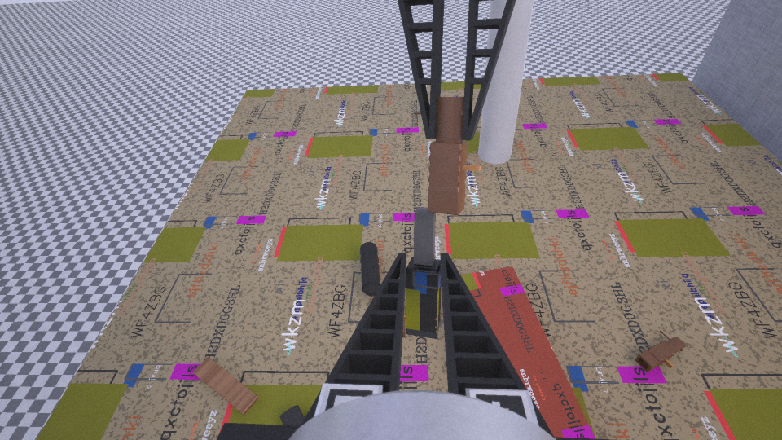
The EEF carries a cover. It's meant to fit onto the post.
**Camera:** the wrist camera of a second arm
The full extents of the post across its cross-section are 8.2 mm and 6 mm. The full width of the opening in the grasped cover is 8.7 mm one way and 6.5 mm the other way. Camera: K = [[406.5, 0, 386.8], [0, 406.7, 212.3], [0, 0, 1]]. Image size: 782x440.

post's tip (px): [425, 208]
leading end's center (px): [446, 210]
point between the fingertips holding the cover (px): [449, 138]
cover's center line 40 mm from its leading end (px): [450, 109]
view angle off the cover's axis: 74 degrees
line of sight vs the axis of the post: 69 degrees
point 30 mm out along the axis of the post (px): [426, 138]
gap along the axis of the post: 1.3 mm
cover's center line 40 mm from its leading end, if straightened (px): [449, 110]
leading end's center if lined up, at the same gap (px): [425, 206]
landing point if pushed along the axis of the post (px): [445, 213]

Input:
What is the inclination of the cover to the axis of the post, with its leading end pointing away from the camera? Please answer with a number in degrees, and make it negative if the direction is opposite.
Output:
-6

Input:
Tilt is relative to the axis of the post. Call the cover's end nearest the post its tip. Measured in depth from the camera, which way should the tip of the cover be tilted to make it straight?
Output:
Away from the camera

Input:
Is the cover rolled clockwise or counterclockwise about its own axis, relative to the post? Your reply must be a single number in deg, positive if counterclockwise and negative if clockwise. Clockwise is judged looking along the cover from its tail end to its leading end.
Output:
-8

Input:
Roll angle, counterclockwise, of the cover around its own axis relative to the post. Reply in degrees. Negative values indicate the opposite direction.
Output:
-8

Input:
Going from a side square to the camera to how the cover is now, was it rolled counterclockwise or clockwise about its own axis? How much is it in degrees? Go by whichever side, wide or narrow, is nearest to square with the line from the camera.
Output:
clockwise, 15 degrees

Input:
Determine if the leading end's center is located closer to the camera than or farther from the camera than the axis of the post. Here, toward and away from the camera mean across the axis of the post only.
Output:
closer

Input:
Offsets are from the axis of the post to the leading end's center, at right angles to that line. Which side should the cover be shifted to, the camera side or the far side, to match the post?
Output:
The far side, 4.4 mm.
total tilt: 6 degrees
